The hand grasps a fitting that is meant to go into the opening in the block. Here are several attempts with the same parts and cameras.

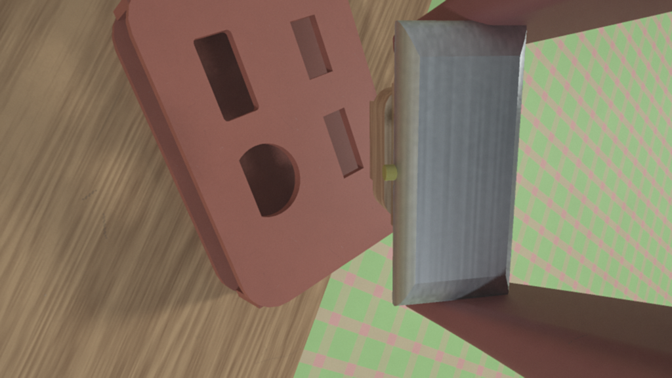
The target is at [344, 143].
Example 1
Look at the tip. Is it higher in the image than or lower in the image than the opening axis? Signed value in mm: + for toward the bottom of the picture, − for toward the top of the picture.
-0.7
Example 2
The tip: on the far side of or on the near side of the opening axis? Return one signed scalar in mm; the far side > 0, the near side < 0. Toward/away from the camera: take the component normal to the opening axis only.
-5.4
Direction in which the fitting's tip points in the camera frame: [-0.17, -0.22, 0.96]
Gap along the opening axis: 29.0 mm

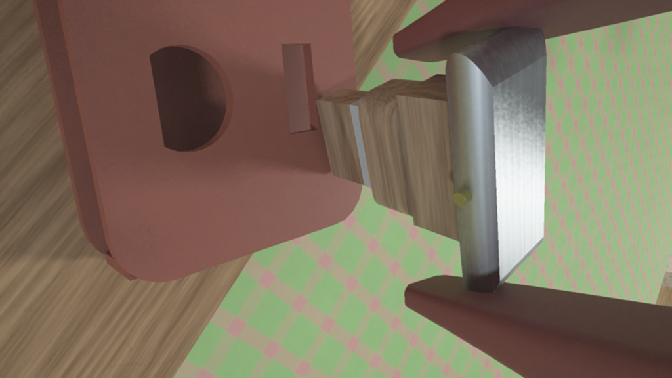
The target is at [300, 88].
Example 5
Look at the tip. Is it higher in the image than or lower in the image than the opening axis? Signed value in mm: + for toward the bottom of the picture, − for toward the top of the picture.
12.6
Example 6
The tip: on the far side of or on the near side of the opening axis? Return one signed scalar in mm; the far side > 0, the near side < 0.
11.3
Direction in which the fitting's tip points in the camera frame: [-0.67, -0.23, 0.71]
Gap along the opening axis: 1.9 mm

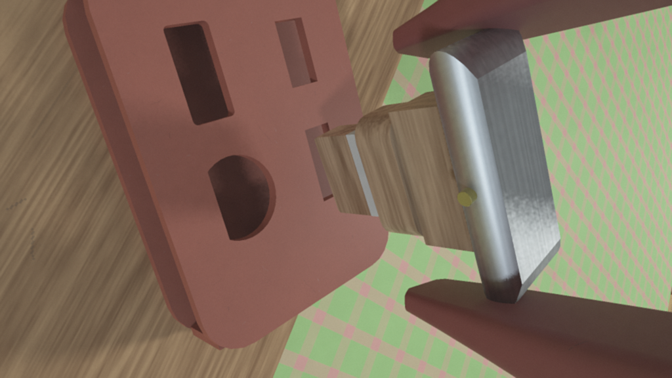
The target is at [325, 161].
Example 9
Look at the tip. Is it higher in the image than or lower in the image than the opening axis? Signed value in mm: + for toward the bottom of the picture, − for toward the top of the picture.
2.5
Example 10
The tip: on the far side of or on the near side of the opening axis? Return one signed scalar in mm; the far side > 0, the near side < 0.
-6.8
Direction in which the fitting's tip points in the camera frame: [-0.66, -0.03, 0.75]
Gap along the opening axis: 13.5 mm

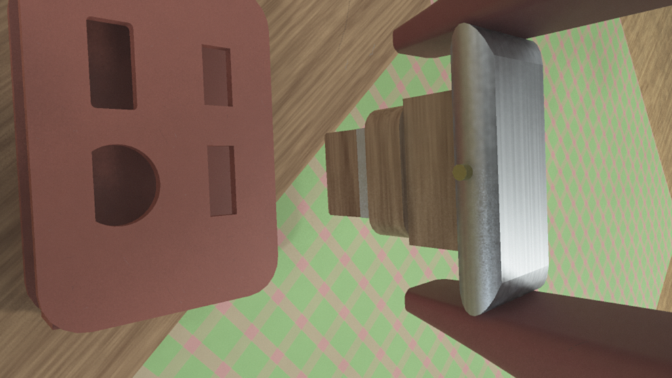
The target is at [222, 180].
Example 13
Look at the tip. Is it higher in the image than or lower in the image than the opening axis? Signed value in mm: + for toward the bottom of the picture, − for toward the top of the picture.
-1.5
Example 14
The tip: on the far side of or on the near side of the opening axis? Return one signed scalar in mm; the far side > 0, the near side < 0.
16.6
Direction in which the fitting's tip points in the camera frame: [-0.65, -0.01, 0.76]
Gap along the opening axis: 42.4 mm
